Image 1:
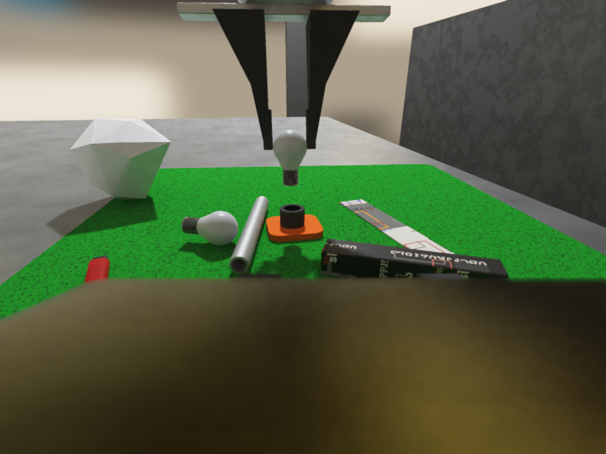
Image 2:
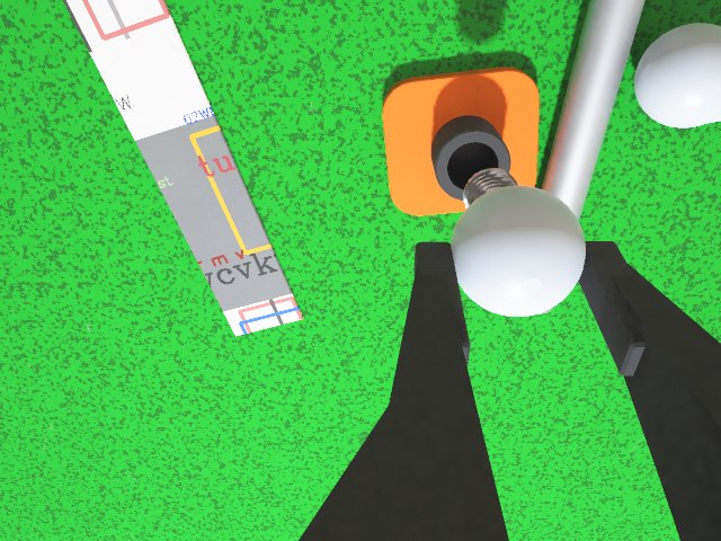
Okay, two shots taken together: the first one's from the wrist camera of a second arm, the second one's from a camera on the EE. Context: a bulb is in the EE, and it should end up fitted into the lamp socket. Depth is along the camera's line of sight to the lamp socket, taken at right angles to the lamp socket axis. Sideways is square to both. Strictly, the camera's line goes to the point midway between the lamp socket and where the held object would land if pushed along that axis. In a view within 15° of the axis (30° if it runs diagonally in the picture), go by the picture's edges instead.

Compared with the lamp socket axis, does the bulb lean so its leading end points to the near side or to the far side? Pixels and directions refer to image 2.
near side
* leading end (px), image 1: x=290, y=184
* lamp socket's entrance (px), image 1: x=292, y=208
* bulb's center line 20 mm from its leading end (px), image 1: x=290, y=156
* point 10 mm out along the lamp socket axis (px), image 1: x=292, y=195
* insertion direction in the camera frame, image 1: [-0.01, 0.91, 0.40]
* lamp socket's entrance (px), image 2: x=472, y=167
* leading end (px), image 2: x=489, y=192
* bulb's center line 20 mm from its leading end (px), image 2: x=508, y=235
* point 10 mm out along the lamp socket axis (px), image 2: x=479, y=181
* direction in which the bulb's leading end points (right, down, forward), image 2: [0.01, -0.52, 0.85]
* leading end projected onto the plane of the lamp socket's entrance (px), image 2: x=477, y=163
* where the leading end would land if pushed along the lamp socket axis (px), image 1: x=290, y=208
